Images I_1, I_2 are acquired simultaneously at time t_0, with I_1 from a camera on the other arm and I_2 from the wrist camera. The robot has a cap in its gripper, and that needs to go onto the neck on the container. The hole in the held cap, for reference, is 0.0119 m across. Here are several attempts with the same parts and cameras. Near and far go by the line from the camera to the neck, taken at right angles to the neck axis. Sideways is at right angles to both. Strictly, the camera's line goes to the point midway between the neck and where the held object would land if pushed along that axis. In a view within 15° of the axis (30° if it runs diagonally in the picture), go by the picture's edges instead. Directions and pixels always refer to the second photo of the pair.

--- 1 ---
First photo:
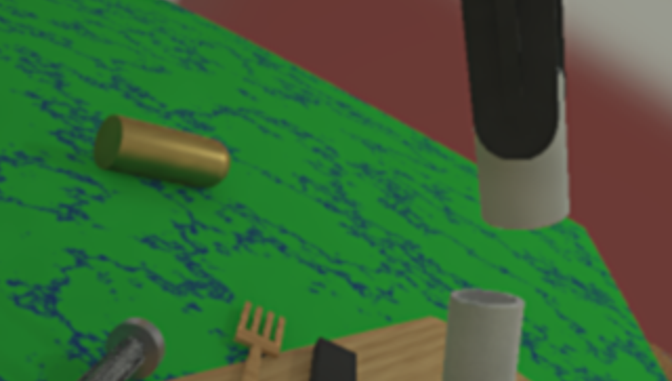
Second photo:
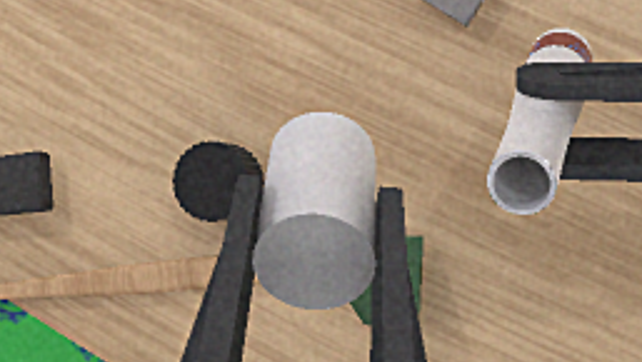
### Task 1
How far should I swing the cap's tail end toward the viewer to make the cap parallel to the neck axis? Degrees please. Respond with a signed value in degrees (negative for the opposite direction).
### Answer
2

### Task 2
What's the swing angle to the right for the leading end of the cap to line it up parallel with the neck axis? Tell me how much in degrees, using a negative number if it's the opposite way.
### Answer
18
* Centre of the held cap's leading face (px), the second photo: (322, 156)
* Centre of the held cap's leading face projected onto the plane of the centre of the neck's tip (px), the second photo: (342, 133)
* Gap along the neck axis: 10.5 mm

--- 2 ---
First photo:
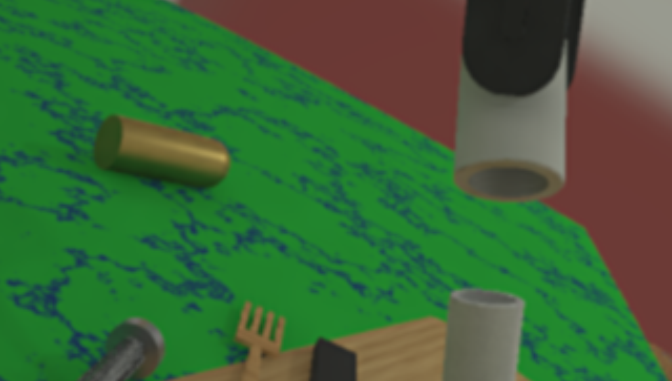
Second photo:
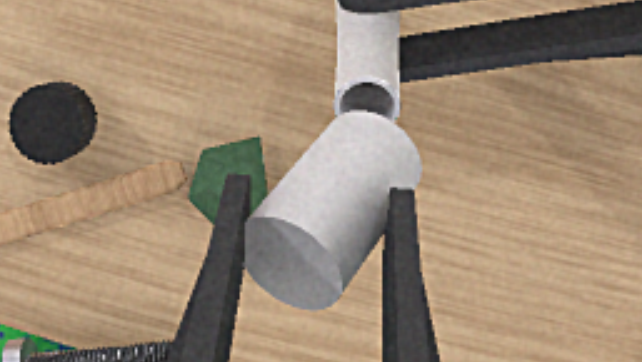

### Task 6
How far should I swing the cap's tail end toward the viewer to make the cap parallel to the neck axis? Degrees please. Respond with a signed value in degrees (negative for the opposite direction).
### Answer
6

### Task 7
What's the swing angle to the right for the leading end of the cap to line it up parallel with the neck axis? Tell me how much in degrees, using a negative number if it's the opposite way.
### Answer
-26

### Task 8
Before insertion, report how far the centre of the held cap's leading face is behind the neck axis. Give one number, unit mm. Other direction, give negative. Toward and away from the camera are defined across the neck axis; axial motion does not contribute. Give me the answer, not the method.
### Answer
-1.5
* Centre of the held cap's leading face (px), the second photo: (373, 154)
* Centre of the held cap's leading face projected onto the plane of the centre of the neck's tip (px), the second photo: (373, 99)
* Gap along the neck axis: 17.7 mm
